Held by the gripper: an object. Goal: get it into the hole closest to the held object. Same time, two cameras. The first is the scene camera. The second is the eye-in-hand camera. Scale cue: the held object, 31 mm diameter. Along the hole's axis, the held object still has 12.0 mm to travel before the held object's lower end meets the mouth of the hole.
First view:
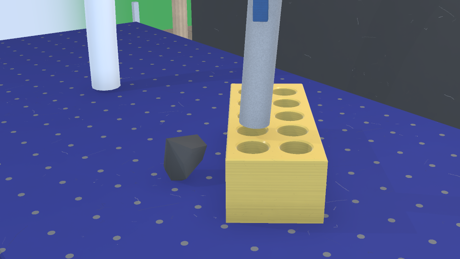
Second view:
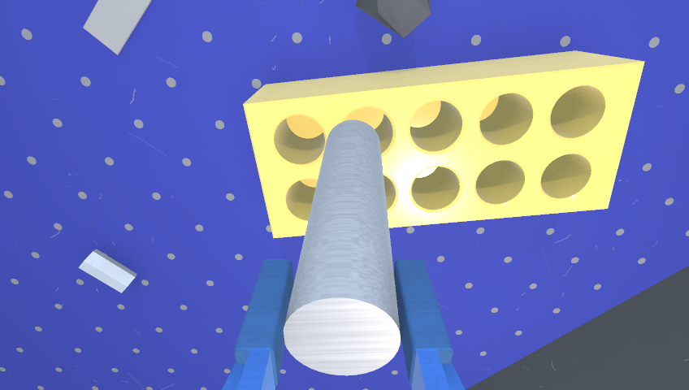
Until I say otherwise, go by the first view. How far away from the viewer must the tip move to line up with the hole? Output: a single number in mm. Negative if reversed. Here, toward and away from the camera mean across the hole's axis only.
9.0

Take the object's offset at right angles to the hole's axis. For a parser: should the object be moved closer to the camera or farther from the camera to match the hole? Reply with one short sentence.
It should be moved farther from the camera.

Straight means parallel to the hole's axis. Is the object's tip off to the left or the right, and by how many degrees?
The left, 4°

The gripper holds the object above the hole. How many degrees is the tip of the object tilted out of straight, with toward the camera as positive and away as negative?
-3°
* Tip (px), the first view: (254, 122)
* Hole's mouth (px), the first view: (252, 129)
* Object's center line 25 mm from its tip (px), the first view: (256, 99)
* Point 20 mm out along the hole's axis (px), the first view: (252, 111)
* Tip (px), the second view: (353, 145)
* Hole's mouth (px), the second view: (367, 134)
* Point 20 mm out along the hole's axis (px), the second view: (369, 145)
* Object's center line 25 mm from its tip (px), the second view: (351, 164)
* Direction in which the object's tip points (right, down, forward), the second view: [0.05, -0.51, 0.86]
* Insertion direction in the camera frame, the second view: [0.00, -0.44, 0.90]
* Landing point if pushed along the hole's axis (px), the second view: (352, 139)
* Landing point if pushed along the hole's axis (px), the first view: (254, 133)

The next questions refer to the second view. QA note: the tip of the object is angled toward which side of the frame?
Right

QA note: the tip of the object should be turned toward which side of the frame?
Left
